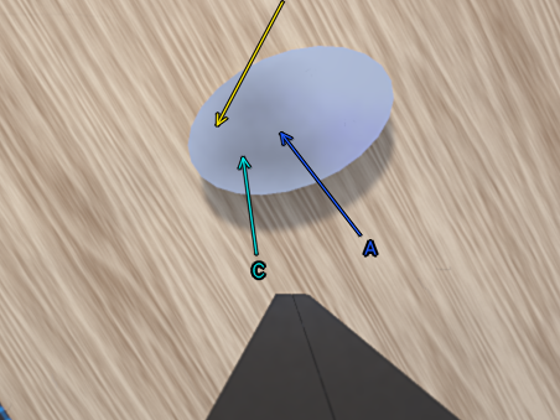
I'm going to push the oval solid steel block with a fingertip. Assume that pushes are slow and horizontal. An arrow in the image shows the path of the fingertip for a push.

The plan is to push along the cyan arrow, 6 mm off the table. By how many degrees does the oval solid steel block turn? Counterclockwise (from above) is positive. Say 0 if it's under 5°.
-14
